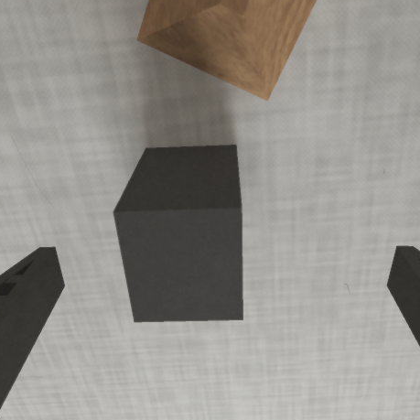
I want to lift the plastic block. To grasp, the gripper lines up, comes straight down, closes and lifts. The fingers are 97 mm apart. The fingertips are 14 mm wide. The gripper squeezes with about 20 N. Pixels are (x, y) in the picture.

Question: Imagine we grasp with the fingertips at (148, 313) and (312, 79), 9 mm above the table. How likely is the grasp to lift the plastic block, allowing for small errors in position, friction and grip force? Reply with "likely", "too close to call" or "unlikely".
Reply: too close to call
